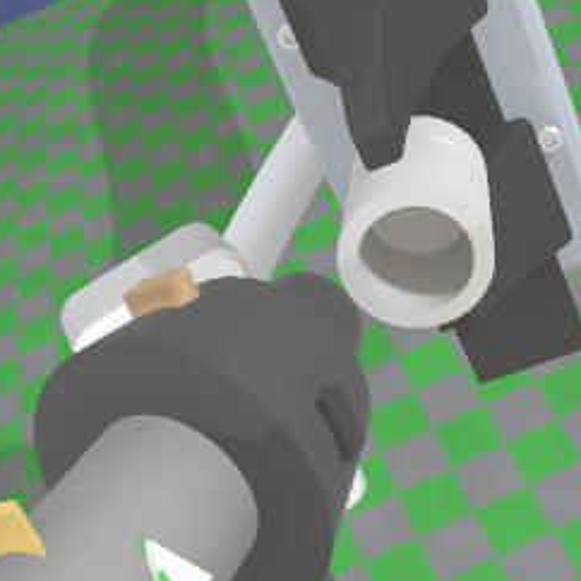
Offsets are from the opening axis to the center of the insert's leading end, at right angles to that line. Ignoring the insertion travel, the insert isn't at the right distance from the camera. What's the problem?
It's too far from the camera.
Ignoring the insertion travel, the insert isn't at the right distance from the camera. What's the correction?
Bring it closer to the camera.
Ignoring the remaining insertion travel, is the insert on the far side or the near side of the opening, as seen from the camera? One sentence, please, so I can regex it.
It is on the far side.
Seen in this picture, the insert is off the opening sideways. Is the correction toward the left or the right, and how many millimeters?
Toward the right, 11.3 mm
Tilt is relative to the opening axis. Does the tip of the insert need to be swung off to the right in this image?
No.
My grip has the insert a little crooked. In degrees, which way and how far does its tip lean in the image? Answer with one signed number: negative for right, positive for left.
-16°
